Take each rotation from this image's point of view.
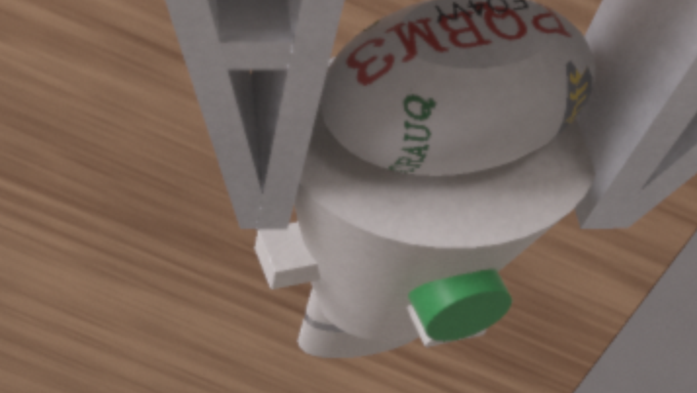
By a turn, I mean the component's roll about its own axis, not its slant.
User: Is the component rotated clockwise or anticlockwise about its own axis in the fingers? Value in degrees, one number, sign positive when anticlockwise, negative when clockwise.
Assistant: +13.6
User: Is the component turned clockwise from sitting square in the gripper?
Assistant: No
